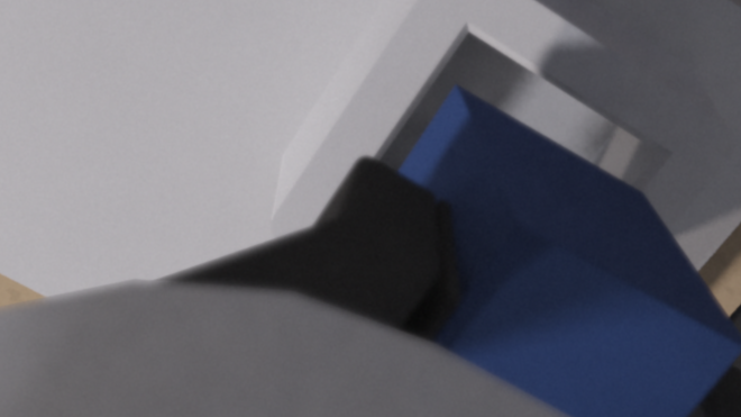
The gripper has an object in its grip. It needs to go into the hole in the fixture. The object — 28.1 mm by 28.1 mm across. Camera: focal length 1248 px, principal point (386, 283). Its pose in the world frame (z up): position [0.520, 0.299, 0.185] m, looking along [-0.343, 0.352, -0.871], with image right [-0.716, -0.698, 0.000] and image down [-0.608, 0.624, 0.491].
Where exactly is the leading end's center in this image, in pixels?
(486, 230)

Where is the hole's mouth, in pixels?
(498, 187)

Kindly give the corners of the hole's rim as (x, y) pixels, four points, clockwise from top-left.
(469, 34), (660, 155), (524, 322), (341, 218)

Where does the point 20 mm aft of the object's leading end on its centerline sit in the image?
(518, 311)

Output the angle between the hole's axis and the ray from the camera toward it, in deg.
26

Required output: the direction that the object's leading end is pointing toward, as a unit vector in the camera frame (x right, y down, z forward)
[-0.11, -0.48, 0.87]

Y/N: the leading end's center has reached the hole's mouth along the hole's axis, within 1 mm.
No

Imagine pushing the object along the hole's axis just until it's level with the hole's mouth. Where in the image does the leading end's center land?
(481, 197)

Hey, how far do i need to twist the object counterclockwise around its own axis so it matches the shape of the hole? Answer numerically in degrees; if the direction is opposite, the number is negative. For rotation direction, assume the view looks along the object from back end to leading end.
0

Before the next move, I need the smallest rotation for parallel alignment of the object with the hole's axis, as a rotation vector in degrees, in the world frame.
[-5, 4, 0]

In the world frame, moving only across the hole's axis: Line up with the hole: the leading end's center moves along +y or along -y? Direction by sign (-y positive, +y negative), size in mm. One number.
2.5

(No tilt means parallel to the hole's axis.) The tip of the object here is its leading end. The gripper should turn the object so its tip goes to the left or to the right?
So the tip goes to the right.

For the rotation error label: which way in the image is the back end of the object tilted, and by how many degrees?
Right, 6°

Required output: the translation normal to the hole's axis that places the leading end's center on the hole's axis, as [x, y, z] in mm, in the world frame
[-0.6, -2.5, 0.0]

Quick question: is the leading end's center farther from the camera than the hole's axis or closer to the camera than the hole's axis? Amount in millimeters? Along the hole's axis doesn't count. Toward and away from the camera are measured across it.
0.9 mm farther

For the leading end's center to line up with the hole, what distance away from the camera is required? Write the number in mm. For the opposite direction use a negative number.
-0.9

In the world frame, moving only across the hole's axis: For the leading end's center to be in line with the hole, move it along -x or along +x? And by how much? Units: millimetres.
0.6 mm -x
